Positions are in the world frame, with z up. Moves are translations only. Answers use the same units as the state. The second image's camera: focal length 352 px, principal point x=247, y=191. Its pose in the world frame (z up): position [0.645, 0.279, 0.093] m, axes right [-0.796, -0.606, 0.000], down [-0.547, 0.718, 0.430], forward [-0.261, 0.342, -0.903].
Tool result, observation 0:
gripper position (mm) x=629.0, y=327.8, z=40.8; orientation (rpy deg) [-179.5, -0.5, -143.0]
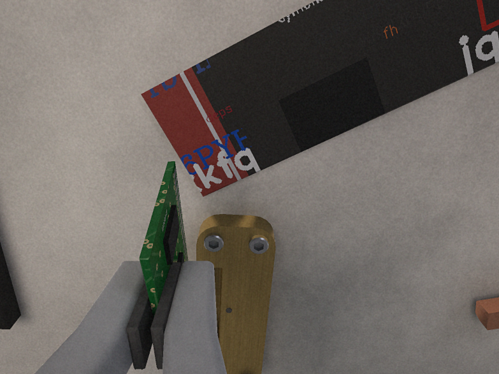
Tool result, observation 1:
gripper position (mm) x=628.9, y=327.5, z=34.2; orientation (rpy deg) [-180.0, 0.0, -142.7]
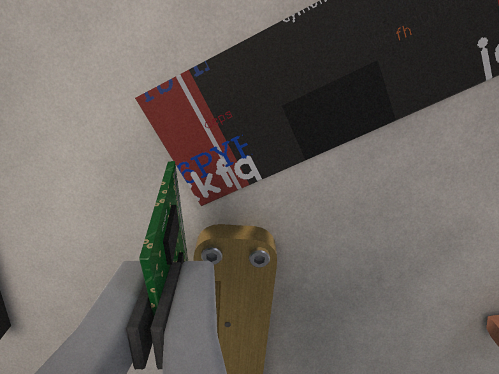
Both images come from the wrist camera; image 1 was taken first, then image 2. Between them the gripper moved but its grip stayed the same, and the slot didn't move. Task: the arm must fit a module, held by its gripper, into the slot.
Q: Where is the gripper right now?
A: x=628.9, y=327.5, z=34.2
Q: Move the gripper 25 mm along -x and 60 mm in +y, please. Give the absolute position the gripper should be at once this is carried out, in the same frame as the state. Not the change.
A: x=603.9, y=387.5, z=34.2
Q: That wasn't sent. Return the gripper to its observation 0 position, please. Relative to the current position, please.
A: x=0.1, y=0.3, z=6.6
